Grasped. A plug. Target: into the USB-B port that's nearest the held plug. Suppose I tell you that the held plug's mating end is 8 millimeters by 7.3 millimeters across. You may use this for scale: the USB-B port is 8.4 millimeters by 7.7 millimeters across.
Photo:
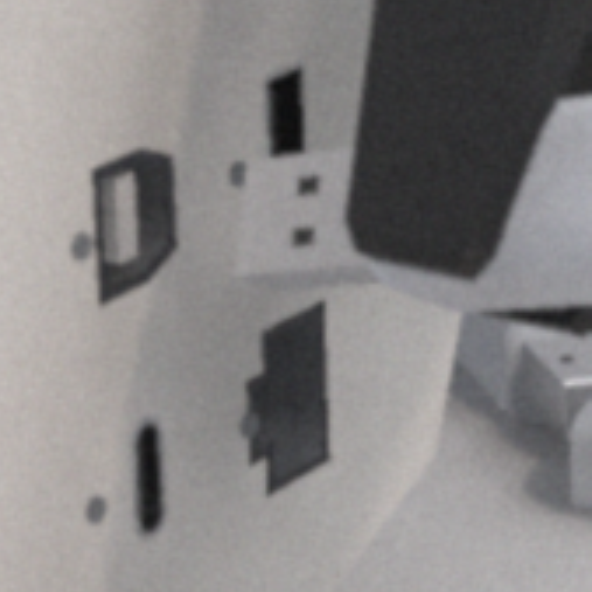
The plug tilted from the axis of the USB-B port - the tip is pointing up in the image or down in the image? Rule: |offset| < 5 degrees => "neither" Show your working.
Tip at x=273, y=231
20 mm back along its center line: x=526, y=207
If it were straight, that would be at x=545, y=280
The difference has a component of 67.8 px up in the image
At about 15.86 px/mm, that's 67.8 / 15.86 = 4.3 mm
Its tail end leans asin(4.3 / 20) = 12° that way, so its tip points down in the image
Answer: Down
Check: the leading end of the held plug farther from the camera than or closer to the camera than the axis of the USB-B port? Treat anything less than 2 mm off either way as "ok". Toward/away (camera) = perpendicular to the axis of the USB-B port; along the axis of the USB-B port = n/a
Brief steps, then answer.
Tip at x=273, y=231, USB-B port at x=135, y=219
Gap along the axis ≈ 13.4 mm
Pushed straight in, it lands at x=112, y=202
Its miss has a component of 26.1 px closer to the camera
Scale that way ≈ 8.17 px/mm
Offset = 26.1 / 8.17 = 3.2 mm
Answer: Closer
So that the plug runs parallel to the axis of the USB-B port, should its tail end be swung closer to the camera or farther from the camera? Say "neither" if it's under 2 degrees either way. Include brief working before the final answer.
If it were straight, the plug would be seen about 58° from end-on
It's seen about 50° from end-on
Its tail end leans 58 - 50 = 8° closer to the camera, so its tip points farther from the camera
Answer: Farther
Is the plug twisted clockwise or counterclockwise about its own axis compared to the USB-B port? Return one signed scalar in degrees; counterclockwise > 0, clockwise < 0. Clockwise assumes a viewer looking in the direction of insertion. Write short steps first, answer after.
Across its tip, its midline runs from x=267, y=288 to x=279, y=175
Matched to the USB-B port, that would run from x=288, y=287 to x=259, y=175
So it's rolled about 31° clockwise
Answer: -31
